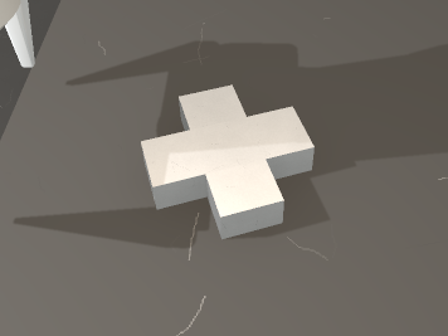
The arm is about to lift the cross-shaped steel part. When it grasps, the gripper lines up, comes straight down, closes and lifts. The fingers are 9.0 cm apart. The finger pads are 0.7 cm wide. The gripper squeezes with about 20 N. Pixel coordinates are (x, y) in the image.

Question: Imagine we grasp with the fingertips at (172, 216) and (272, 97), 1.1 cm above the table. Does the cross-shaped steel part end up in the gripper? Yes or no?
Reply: Yes
